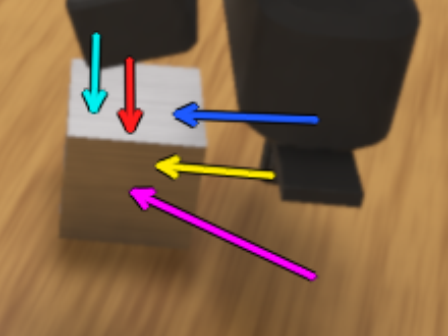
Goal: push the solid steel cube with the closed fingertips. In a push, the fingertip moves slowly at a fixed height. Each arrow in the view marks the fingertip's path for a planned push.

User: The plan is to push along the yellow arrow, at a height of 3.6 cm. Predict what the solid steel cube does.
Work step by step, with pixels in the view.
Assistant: The push goes from (271, 175) to (159, 165).
In the view, it goes mostly left.
The center of mass is at (129, 152). Projected to the push's height, it's at (132, 127).
The push's line passes below the center of mass.
Pushing left, below the center of mass, turns it clockwise.
Answer: It slides, and turns clockwise by about 15° (seen from above).
